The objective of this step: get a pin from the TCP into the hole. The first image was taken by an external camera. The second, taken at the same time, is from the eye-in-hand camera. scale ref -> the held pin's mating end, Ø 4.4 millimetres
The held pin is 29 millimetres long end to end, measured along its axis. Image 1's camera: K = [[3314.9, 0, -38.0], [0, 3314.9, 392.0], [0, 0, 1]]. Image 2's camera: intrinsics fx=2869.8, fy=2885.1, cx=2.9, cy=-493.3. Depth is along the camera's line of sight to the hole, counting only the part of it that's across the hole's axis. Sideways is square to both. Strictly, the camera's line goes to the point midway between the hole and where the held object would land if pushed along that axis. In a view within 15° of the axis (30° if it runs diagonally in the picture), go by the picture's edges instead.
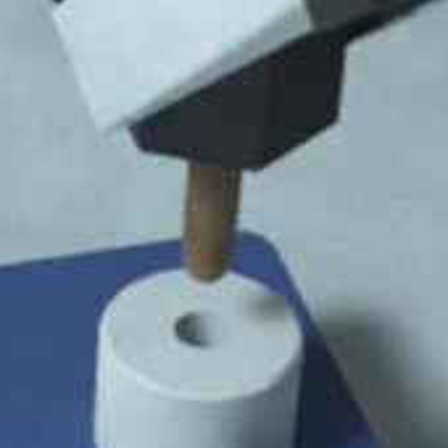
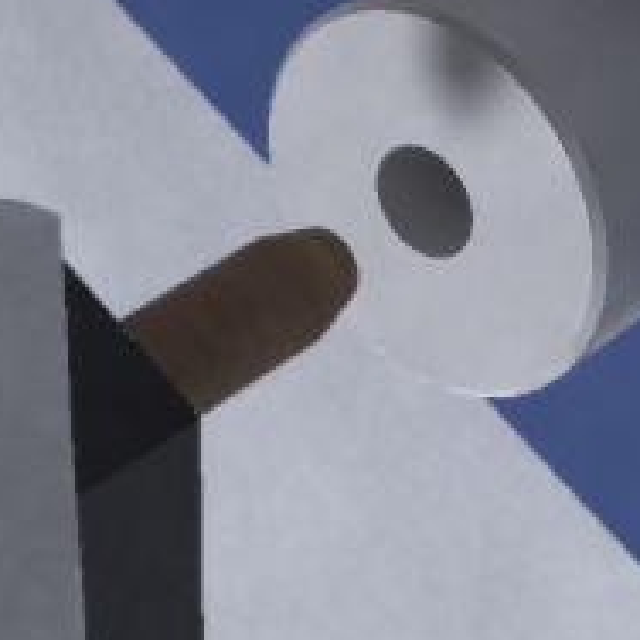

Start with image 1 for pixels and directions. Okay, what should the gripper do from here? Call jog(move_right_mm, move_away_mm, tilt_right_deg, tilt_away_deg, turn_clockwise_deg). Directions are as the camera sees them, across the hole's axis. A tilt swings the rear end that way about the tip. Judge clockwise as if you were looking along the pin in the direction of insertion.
jog(0.1, 0.1, 0, 0, 0)
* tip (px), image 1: (206, 271)
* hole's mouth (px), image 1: (202, 329)
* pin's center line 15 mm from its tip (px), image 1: (219, 122)
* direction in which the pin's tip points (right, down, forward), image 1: [-0.02, 0.75, 0.66]
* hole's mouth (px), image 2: (424, 201)
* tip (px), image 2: (327, 264)
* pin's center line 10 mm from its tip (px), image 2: (157, 369)
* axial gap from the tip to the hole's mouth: 6.3 mm
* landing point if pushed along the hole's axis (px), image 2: (424, 204)
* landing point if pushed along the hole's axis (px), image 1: (201, 330)
